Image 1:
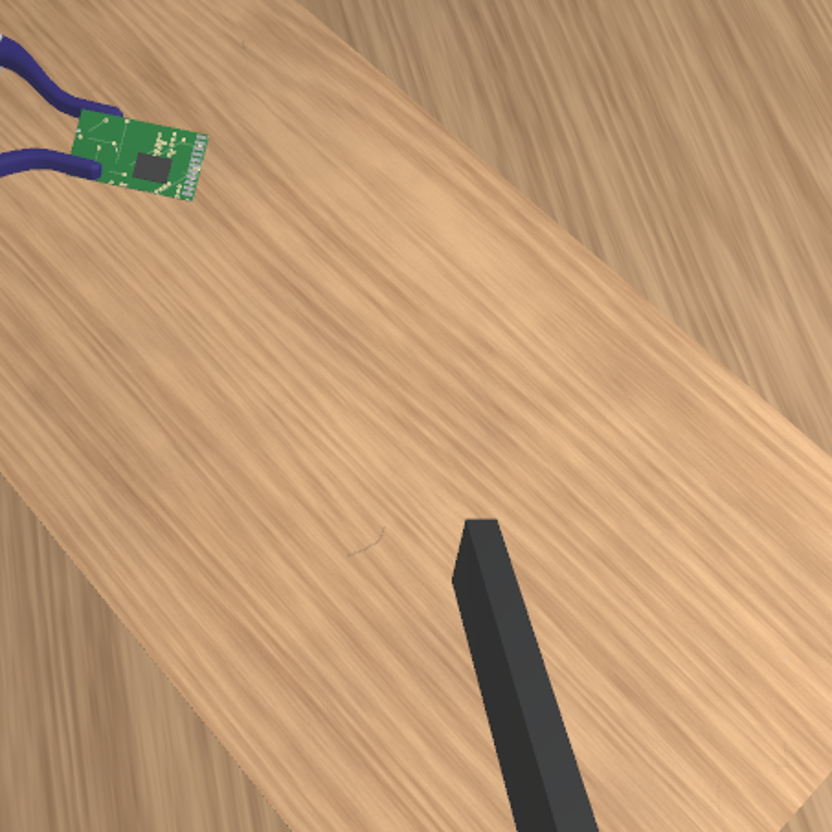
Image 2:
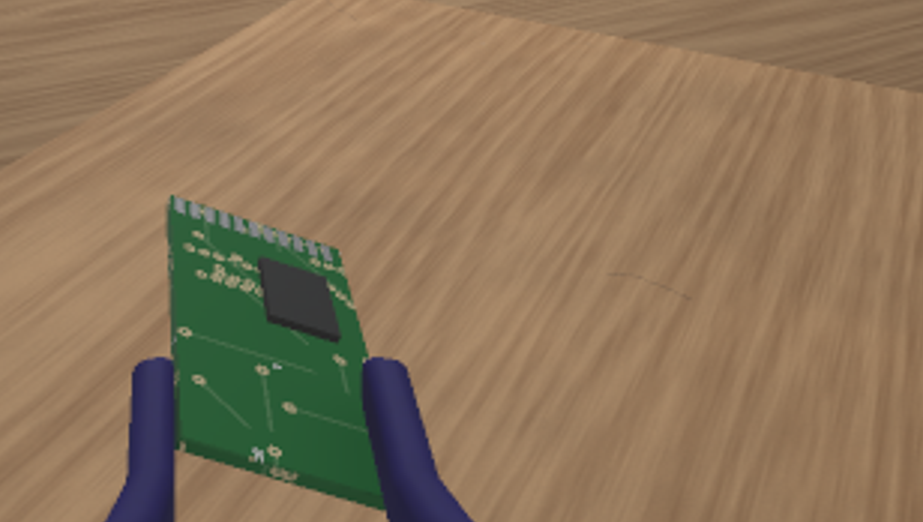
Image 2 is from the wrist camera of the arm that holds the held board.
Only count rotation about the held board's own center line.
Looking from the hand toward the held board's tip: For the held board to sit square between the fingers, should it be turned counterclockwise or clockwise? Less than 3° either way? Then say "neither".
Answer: Counterclockwise
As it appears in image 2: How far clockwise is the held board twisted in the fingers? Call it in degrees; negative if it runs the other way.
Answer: 21
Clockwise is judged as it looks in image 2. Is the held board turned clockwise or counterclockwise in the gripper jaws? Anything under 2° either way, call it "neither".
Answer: Clockwise
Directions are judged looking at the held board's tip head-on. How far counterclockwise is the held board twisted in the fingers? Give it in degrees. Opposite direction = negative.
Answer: 21
